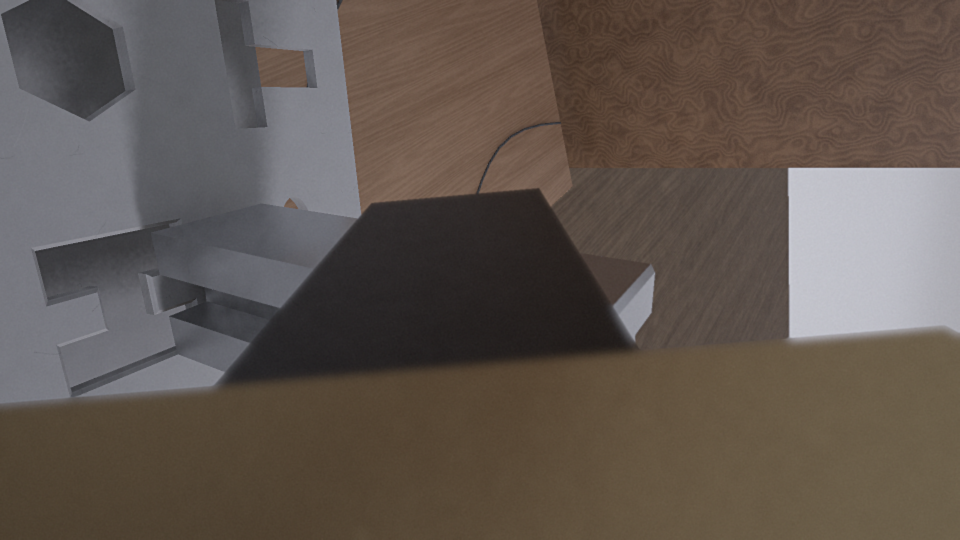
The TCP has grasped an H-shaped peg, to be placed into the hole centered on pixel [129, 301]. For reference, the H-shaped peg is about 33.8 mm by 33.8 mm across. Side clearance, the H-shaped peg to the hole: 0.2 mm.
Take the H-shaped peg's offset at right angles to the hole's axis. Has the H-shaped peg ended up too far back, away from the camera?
Yes

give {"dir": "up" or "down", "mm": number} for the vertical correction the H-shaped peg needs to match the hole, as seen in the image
{"dir": "down", "mm": 10.1}

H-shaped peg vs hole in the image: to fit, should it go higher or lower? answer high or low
low

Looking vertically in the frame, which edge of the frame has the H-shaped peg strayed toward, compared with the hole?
The top edge

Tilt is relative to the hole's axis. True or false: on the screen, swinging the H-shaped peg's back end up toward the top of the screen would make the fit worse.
False

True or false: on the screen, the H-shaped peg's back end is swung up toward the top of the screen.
False

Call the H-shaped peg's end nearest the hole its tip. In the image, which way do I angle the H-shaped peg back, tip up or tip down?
Tip down

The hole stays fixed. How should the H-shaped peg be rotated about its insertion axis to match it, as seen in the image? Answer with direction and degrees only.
clockwise 4 degrees
